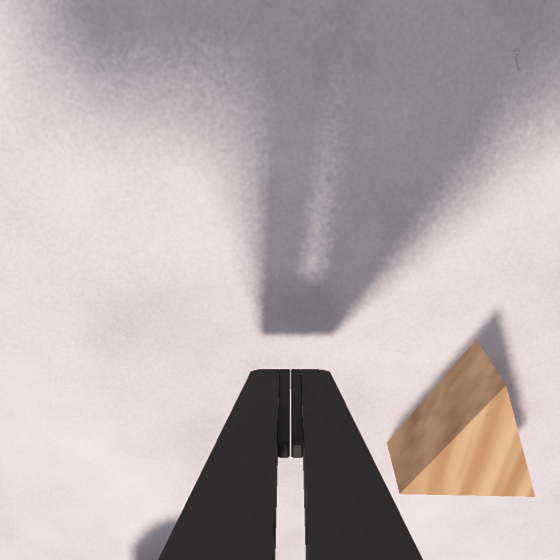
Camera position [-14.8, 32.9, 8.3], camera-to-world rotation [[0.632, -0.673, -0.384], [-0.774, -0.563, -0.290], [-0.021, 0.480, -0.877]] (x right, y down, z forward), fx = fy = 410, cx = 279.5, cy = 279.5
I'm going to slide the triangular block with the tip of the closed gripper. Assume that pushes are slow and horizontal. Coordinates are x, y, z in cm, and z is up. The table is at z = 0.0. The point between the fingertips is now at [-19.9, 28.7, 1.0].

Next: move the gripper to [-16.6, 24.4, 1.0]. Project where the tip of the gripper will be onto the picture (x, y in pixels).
[520, 385]

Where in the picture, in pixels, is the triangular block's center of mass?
[466, 436]

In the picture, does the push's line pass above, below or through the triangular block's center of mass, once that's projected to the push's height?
Above it

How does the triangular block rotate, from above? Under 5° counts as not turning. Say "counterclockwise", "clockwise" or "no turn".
clockwise

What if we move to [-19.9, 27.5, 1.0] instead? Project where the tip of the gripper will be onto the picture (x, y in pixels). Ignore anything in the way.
[328, 399]

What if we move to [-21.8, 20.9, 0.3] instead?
[439, 517]
